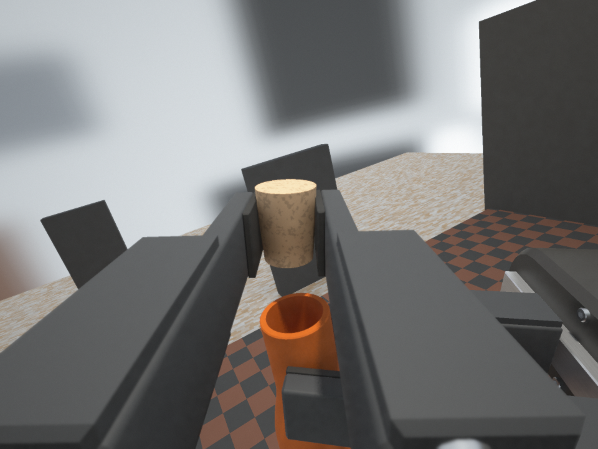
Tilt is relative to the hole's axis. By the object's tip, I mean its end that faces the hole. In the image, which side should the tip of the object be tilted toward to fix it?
Right

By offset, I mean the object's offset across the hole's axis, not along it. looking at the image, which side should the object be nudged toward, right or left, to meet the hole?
left

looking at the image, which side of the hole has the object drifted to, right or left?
right

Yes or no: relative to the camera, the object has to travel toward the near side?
Yes

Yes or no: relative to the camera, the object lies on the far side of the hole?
Yes

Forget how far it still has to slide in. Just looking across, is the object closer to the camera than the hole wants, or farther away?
farther away
